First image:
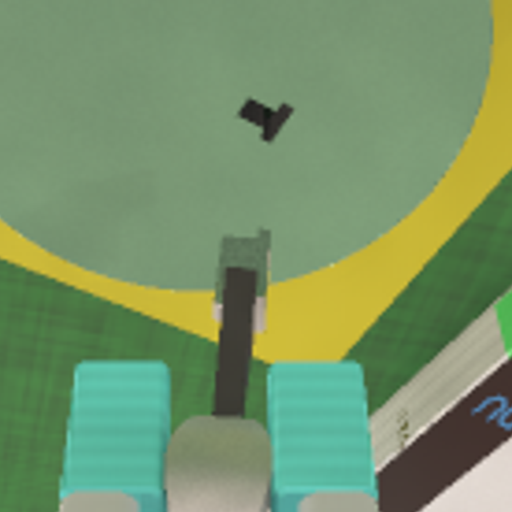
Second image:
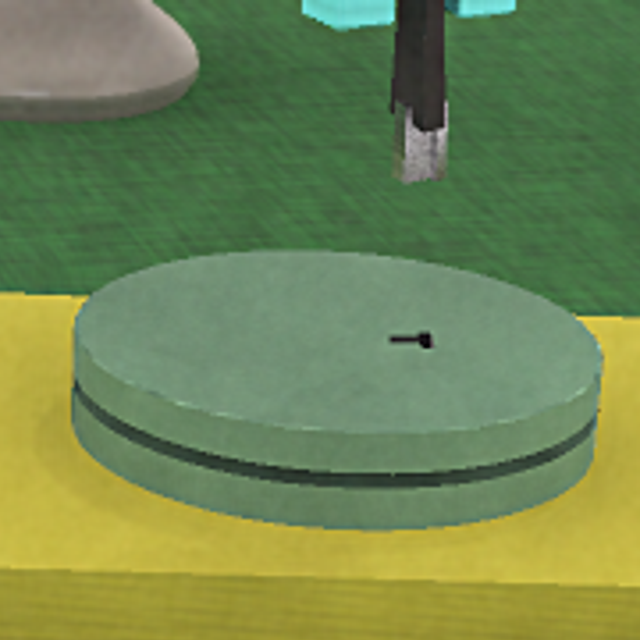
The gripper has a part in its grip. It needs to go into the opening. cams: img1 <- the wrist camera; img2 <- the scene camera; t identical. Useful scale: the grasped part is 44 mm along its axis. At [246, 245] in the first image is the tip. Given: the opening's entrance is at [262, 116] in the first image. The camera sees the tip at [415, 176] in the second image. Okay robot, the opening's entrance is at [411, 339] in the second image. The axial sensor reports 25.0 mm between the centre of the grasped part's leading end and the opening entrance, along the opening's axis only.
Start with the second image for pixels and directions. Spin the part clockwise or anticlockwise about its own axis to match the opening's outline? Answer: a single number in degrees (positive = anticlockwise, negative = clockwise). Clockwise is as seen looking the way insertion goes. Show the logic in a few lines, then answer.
Across its tip, its midline runs from [398, 180] to [433, 172]
Matched to the opening, that would run from [394, 176] to [436, 176]
So it's rolled about 29° anticlockwise
So: -29

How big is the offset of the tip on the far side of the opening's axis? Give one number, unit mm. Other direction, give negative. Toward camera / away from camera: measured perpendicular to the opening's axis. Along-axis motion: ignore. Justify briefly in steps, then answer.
The second image: tip at [415, 176], opening at [411, 339]
The first image: tip at [246, 245], opening at [262, 116]
Let g be the gap along the axis, d the offset away from the second image's camera, and s the offset to the right in the second image
s ≈ -1.0 mm
In the second image it looks 22.6 mm out along the axis: 0.94 g + 0.33 d = 22.6
In the first image it looks 15.1 mm out along the axis: 0.55 g - 0.65 d + 0.53 s = 15.1
Solving: g = 25.0 mm, d = -2.9 mm
So: -2.9

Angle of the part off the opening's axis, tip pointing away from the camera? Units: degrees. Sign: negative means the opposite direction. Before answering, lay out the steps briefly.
If it were straight, the part would be seen about 73° from end-on
It's seen about 67° from end-on
Its tail end leans 73 - 67 = 6° nearer to the camera, so its tip points further from the camera
So: 6

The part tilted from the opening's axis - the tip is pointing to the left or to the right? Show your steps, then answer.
Tip at [415, 176]
20 mm back along its center line: [420, 39]
If it were straight, that would be at [426, 35]
The difference has a component of 5.6 px to the left
At about 7.29 px/mm, that's 5.6 / 7.29 = 0.8 mm
Its tail end leans asin(0.8 / 20) = 2° that way, so its tip points to the right
So: right
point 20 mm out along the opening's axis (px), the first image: [267, 207]
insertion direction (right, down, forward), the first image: [0.00, -0.72, 0.69]
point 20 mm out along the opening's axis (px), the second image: [420, 205]
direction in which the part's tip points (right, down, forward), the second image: [-0.03, 0.83, 0.56]
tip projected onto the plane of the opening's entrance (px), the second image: [403, 346]
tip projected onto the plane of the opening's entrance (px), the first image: [243, 128]

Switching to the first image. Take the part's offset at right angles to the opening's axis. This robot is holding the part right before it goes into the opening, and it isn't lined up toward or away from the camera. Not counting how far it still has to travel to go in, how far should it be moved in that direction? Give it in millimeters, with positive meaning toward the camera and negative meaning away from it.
+1.8 mm

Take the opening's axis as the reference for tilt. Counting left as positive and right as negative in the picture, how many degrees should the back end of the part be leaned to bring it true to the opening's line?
-5°
